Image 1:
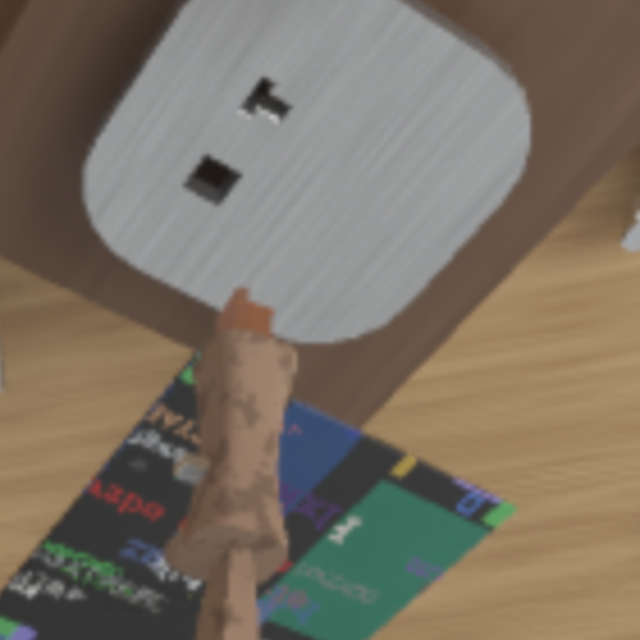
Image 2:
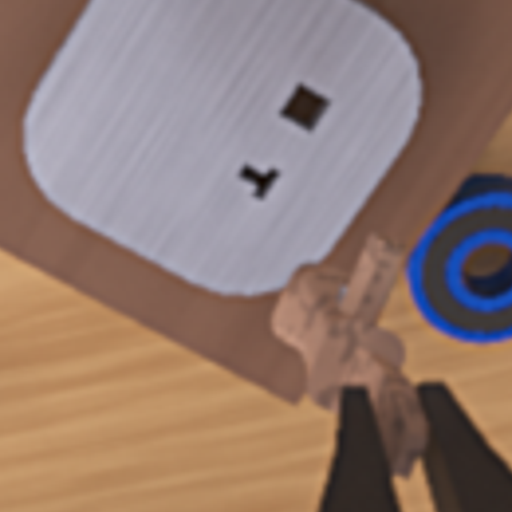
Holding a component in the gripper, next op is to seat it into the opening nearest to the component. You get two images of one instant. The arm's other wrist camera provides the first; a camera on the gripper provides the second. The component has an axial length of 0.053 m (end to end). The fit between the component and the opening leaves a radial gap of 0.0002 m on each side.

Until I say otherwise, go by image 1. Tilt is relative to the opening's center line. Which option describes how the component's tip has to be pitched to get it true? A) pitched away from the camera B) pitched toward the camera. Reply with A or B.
A

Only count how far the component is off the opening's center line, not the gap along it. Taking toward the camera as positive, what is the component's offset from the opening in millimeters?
-0.9 mm

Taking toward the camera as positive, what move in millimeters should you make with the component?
0.9 mm

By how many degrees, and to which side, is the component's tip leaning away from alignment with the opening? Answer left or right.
6 degrees, right

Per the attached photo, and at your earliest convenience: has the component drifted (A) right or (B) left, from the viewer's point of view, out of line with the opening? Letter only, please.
B

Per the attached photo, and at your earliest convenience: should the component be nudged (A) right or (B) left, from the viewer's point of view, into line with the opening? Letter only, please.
A
